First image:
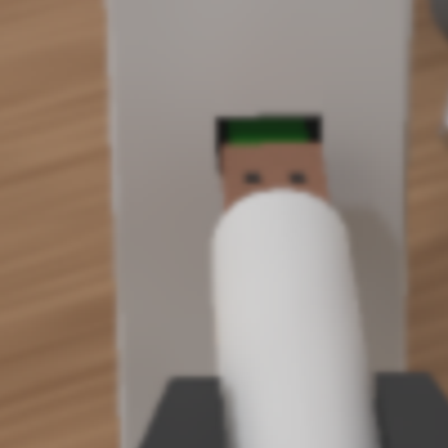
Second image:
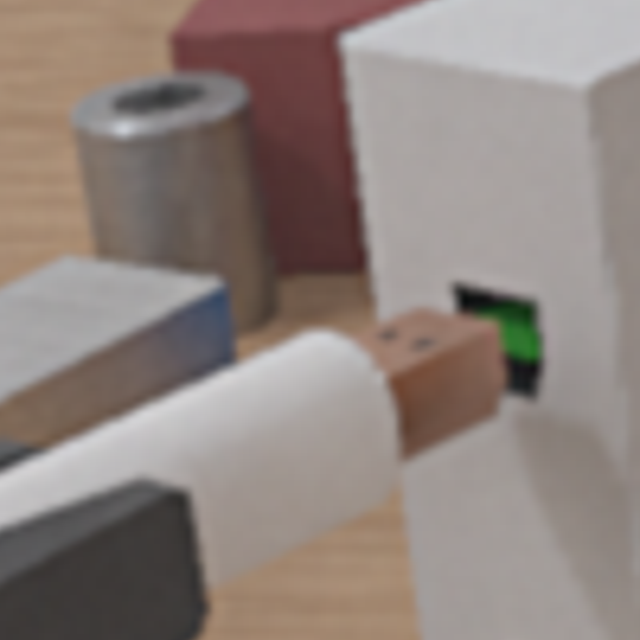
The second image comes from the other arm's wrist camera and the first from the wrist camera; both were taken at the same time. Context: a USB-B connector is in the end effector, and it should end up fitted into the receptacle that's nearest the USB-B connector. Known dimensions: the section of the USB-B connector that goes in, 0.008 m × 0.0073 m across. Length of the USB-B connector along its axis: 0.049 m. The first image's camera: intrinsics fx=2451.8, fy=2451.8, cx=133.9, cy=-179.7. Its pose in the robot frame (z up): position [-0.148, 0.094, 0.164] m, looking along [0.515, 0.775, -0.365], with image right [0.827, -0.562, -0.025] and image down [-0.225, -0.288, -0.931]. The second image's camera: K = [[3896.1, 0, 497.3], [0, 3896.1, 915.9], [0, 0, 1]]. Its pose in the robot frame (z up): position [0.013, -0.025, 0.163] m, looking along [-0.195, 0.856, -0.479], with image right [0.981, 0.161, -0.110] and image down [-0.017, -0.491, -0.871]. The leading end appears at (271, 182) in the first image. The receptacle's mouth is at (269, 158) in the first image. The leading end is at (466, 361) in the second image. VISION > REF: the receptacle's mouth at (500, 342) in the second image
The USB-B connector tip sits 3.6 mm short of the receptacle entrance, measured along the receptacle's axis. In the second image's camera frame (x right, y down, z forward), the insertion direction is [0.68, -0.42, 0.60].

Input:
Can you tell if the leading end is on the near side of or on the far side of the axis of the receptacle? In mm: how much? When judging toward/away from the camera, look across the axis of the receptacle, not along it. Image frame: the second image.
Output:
Far side, 0.1 mm
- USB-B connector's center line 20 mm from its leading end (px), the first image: (286, 318)
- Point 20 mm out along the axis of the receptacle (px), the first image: (283, 289)
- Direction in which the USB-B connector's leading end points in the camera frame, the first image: [0.00, -0.36, 0.93]
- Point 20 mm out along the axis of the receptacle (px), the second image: (303, 436)
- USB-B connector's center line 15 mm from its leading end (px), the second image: (318, 432)
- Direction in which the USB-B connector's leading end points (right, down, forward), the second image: [0.68, -0.42, 0.60]
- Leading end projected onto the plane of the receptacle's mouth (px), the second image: (500, 345)
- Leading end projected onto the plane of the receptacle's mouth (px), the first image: (269, 160)
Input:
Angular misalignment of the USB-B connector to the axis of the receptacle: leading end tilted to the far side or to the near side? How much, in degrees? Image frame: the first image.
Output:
0°
